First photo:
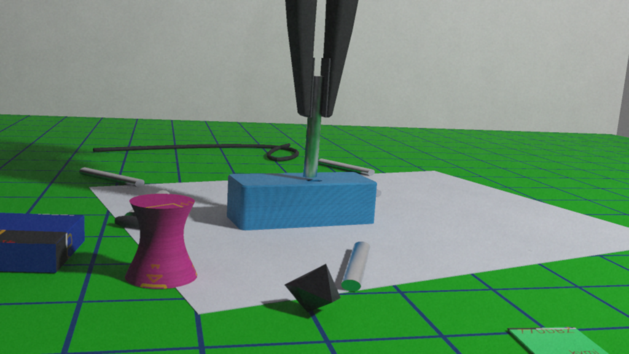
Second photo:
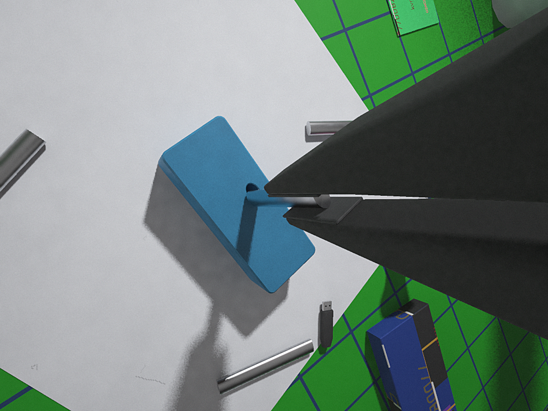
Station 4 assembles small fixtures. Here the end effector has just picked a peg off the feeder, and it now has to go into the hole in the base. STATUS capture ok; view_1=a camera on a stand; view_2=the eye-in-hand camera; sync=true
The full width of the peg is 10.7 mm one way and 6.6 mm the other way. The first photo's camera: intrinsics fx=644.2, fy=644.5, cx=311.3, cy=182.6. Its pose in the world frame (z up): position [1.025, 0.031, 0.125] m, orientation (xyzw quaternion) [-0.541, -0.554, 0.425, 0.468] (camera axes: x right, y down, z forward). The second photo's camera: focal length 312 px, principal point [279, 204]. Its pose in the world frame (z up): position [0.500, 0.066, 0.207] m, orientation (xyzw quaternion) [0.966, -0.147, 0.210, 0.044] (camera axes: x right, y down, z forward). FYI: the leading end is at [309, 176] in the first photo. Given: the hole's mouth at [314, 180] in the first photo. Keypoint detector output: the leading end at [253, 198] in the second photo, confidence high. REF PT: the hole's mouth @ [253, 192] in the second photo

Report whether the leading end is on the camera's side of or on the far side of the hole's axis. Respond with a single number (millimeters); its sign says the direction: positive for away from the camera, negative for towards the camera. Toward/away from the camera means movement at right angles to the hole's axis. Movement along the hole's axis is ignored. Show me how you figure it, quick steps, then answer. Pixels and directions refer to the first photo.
The first photo: leading end at [309, 176], hole at [314, 180]
The second photo: leading end at [253, 198], hole at [253, 192]
Let g be the gap along the axis, d the offset away from the first photo's camera, and s the offset to the right in the first photo
s ≈ -3.4 mm
In the first photo it looks 2.7 mm out along the axis: 0.98 g + 0.2 d = 2.7
In the second photo it looks -0.3 mm out along the axis: 0.34 g - 0.92 d - 0.2 s = -0.3
Solving: g = 2.4 mm, d = 1.9 mm
So: 1.9

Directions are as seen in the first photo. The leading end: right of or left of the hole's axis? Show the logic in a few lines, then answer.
Leading end at [309, 176], hole at [314, 180]
Gap along the axis ≈ 2.4 mm
Pushed straight in, it lands at [309, 179]
Its miss has a component of 4.6 px left
Scale that way ≈ 1.36 px/mm
Offset = 4.6 / 1.36 = 3.4 mm
So: Left

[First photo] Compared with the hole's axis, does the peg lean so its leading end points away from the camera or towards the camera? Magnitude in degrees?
1 deg away
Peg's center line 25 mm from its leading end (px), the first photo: [312, 143]
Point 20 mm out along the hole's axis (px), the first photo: [315, 153]
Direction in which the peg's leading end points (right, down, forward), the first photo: [-0.08, 0.97, 0.21]
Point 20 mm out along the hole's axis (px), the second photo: [266, 191]
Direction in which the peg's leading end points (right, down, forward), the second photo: [-0.42, 0.00, 0.91]
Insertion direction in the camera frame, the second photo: [-0.42, -0.02, 0.91]
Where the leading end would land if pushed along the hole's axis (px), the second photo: [251, 198]

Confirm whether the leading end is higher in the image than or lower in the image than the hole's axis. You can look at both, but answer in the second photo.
Lower

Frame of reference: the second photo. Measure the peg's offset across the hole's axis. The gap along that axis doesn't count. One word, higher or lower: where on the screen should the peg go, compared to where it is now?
higher
